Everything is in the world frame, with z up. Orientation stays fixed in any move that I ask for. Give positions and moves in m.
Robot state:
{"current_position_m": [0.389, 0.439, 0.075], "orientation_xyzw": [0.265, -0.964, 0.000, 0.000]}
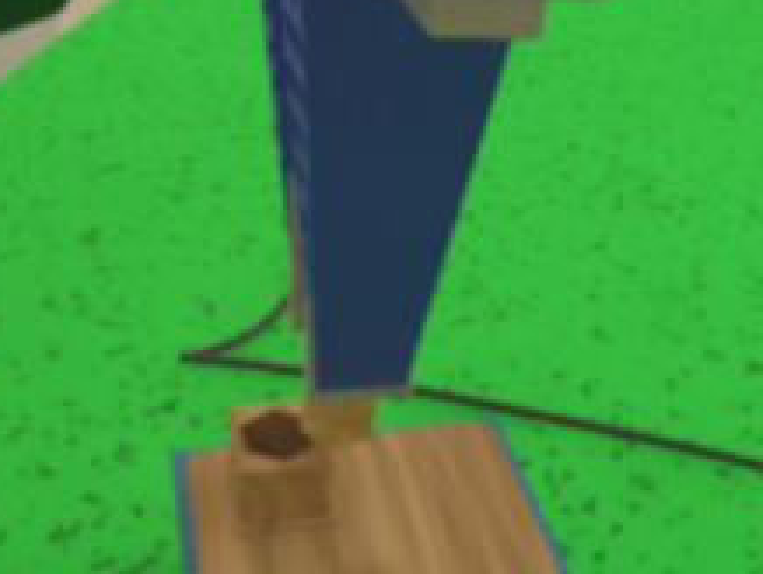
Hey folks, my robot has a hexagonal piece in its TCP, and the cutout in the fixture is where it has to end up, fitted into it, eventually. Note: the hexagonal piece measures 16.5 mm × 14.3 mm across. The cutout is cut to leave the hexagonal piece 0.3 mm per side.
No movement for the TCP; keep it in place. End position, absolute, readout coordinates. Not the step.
[0.389, 0.439, 0.075]

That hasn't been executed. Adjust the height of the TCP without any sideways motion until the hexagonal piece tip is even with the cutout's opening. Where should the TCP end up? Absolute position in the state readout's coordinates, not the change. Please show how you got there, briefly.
Now at [0.389, 0.439, 0.075]
Move by [0.000, 0.000, -0.002]
x: 0.389 + 0.000 = 0.389
y: 0.439 + 0.000 = 0.439
z: 0.075 - 0.002 = 0.073
=> [0.389, 0.439, 0.073]
